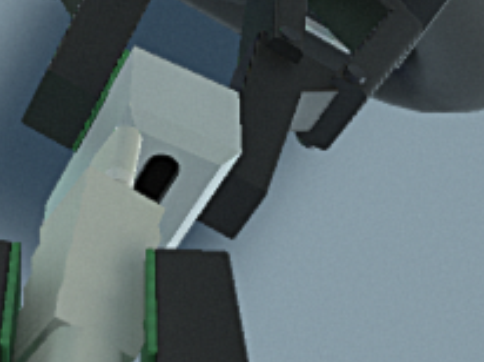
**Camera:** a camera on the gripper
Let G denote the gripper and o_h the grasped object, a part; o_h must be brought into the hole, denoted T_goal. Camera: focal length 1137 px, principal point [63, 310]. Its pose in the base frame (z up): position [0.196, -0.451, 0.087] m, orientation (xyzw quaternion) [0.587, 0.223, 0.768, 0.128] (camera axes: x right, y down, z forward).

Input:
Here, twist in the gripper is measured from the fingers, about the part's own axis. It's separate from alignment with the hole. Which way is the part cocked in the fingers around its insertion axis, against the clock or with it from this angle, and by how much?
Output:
With the clock, 28.3°
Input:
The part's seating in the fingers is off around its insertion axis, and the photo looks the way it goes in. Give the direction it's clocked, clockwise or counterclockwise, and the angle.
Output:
clockwise, 28.3°
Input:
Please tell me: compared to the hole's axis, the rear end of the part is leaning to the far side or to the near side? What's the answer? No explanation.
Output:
Far side
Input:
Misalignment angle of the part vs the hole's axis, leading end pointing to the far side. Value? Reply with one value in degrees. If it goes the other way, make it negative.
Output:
-1.9
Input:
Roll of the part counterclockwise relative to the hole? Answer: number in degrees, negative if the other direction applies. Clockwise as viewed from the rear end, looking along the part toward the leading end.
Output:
-6.1
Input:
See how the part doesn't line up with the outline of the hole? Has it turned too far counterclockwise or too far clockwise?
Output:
clockwise
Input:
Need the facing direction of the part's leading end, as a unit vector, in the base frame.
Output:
[0.58, 0.81, -0.06]
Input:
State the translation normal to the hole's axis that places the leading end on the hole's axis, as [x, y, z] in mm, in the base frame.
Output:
[3.2, -1.5, 8.5]
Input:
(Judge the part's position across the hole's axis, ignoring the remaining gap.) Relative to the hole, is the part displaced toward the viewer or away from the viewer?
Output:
Toward the viewer
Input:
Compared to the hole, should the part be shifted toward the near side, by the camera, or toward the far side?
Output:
Toward the far side, 7 mm.
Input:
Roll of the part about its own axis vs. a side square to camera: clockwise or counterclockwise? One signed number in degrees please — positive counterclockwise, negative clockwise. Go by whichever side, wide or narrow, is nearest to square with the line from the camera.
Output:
-21.6
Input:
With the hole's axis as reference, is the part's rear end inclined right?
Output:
No
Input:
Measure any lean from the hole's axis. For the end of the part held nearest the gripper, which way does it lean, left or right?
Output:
left
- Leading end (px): [116, 149]
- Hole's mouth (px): [152, 183]
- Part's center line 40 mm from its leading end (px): [74, 344]
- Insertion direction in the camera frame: [0.09, -0.68, 0.73]
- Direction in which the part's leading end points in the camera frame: [0.16, -0.70, 0.70]
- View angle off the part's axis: 37.2°
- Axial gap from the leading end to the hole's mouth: 2 mm
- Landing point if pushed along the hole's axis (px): [117, 141]
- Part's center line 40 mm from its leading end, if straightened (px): [99, 339]
